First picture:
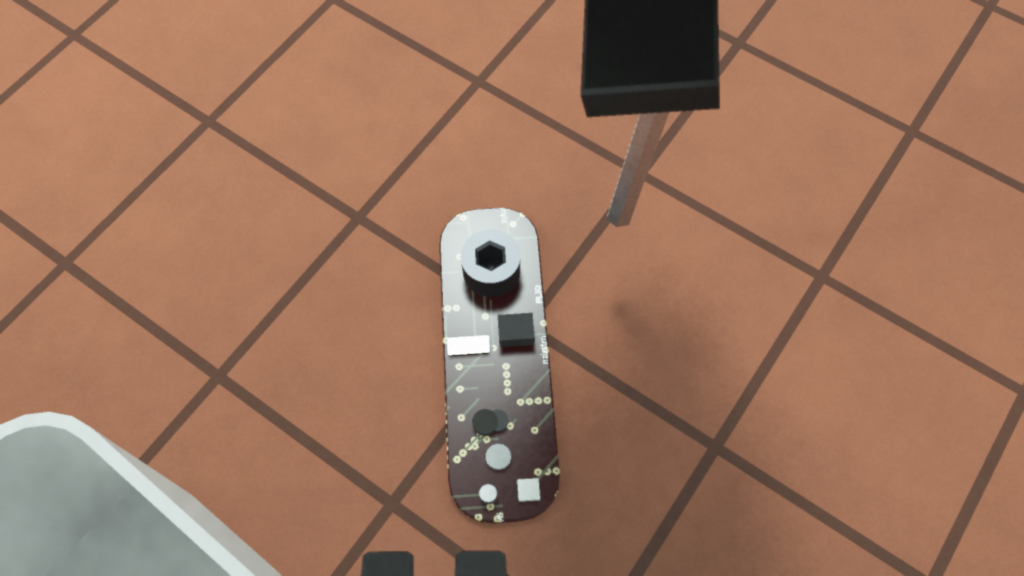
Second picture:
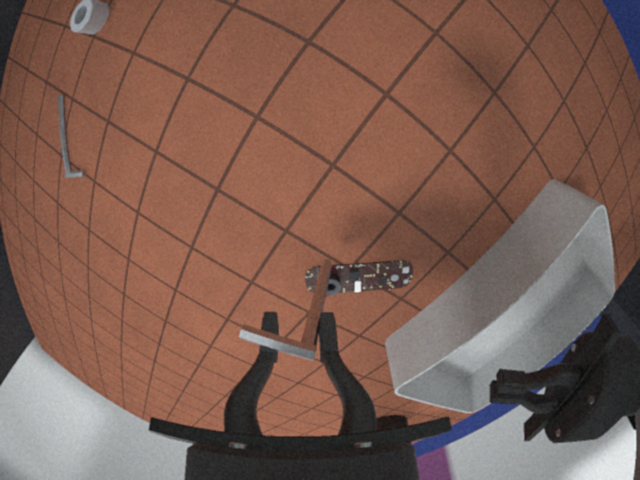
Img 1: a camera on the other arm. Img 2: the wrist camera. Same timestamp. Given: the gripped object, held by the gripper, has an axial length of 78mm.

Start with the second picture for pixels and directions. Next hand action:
Swing the gripped object's rear end 6° right and 6° to the far side, pivoting on its tip. Roll it 18° counterclockwise, as seen from its rear end. Move the gripped object 2.1 mm right and 31.5 mm to the far side. Then push it straight in.
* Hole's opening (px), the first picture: [490, 255]
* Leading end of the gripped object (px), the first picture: [618, 217]
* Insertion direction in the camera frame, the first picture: [0.01, 0.42, 0.91]
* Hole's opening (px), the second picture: [330, 287]
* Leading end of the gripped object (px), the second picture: [326, 262]
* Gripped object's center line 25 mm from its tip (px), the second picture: [322, 283]
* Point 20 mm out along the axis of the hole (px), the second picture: [331, 306]
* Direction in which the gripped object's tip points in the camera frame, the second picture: [0.12, -0.38, 0.92]
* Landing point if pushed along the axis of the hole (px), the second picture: [326, 251]
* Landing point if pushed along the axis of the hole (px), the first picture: [613, 245]
